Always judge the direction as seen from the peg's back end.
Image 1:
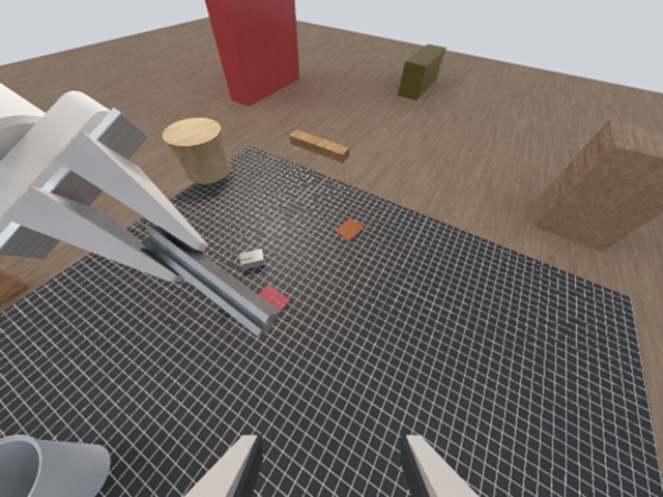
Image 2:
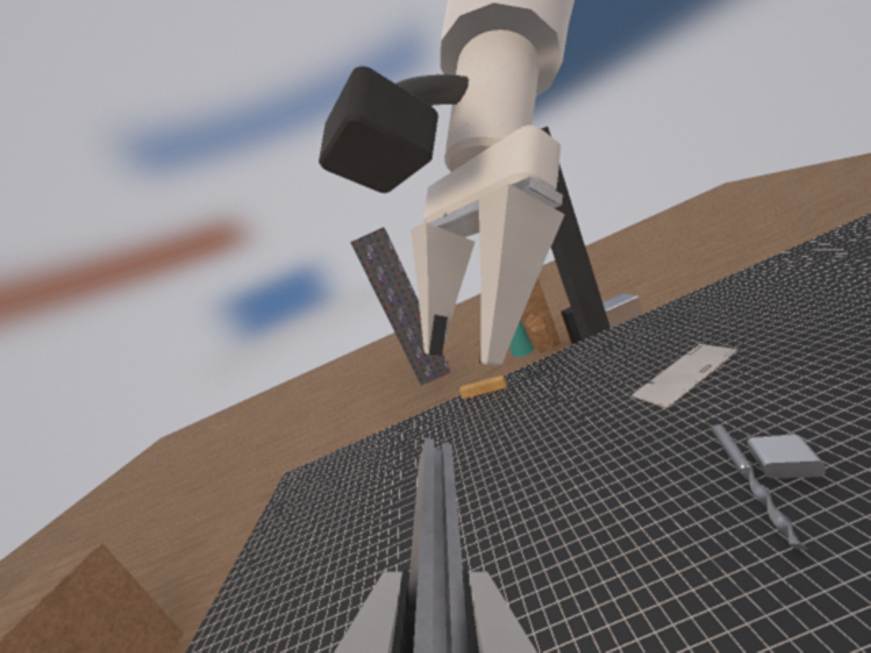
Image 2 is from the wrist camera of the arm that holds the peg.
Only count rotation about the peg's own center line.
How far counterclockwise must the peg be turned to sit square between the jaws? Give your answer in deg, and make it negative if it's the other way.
+15
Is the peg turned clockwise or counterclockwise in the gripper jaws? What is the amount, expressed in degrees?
15 deg clockwise
